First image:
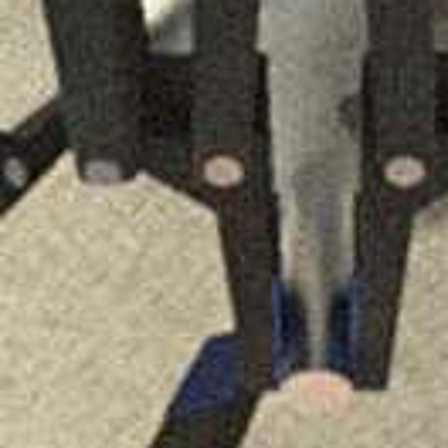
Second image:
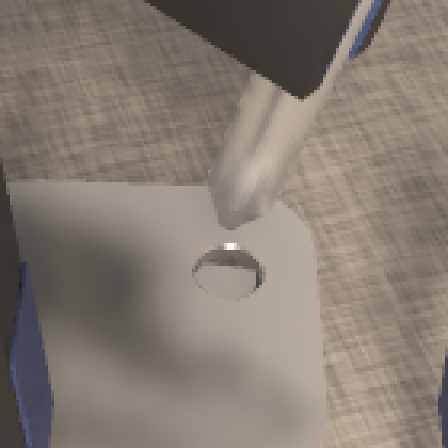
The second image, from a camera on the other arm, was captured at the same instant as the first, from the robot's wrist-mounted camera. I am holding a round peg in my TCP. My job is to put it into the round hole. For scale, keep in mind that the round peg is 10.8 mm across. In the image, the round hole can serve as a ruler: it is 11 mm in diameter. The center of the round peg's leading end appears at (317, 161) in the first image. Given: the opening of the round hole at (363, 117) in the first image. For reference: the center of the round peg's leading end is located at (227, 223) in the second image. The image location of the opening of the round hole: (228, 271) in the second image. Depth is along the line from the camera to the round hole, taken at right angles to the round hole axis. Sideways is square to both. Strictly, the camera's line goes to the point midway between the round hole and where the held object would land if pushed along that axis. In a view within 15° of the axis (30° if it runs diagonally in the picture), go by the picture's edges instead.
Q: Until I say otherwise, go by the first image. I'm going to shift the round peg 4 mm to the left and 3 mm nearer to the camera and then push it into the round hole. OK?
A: Not yet. That move goes the wrong way. Tilt the round peg's rear end 17° to the left and 5° nearer to the camera, pivoting on its tip. Shift the round peg 4 mm to the right and 3 mm nearer to the camera. Then slide it straight in.
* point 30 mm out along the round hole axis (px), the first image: (322, 204)
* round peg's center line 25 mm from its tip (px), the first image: (317, 263)
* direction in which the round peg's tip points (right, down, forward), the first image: [0.00, -0.83, 0.56]
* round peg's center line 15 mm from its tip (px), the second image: (263, 143)
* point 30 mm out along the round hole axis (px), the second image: (243, 127)
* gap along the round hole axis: 16 mm
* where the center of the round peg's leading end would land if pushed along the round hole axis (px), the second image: (220, 292)
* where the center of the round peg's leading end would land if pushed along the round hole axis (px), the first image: (338, 119)
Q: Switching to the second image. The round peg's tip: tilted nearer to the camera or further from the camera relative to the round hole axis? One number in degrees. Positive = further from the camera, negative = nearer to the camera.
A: -9
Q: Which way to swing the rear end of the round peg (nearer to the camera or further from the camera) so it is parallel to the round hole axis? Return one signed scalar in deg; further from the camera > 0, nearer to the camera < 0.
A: -9
